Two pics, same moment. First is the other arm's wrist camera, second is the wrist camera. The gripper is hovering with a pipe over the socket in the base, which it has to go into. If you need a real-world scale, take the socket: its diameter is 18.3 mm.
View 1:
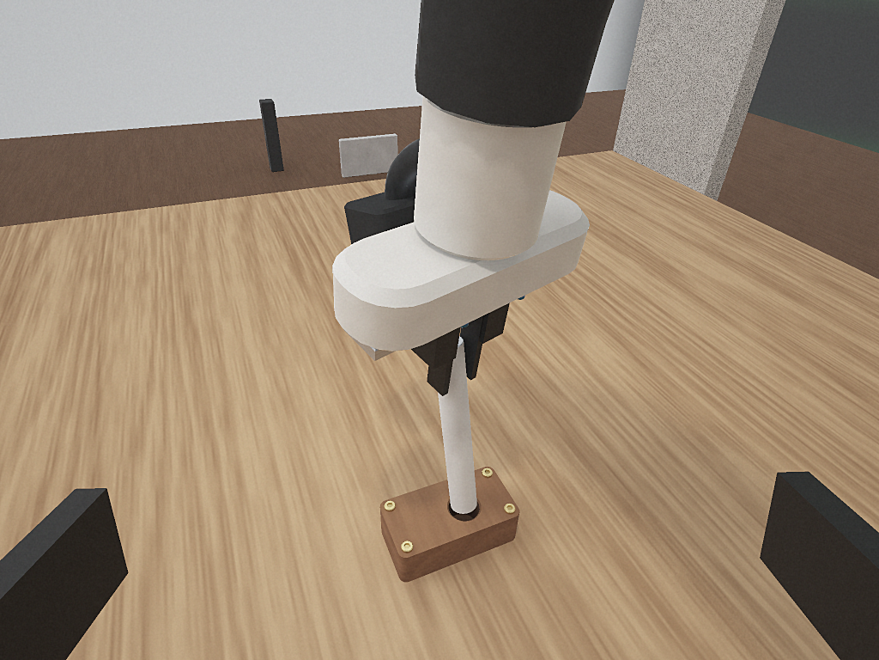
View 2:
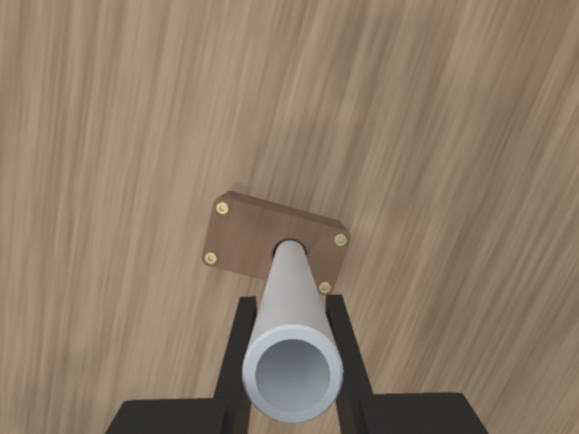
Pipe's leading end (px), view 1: (463, 503)
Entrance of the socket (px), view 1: (464, 506)
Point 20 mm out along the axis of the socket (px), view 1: (466, 484)
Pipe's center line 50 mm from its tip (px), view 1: (457, 436)
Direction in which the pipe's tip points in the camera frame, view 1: [0.09, 0.88, 0.47]
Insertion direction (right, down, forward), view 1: [-0.03, 0.81, 0.59]
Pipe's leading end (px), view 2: (290, 255)
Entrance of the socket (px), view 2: (289, 255)
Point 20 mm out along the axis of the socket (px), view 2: (289, 270)
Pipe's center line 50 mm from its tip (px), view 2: (290, 278)
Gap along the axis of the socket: 1.6 mm
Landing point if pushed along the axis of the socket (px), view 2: (290, 254)
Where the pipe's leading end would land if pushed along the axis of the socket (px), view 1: (463, 505)

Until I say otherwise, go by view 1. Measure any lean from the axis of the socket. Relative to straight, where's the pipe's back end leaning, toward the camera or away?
It's leaning away from the camera.

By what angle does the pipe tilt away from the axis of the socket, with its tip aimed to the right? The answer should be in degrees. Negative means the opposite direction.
+7.6

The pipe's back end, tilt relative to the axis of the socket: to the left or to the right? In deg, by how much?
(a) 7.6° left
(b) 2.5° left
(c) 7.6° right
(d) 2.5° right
a

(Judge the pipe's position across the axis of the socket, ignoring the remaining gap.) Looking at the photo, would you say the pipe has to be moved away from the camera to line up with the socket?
No

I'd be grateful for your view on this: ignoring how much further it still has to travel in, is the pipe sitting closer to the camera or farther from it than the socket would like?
farther

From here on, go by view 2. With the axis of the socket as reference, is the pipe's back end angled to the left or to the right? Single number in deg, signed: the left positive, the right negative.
+0.1
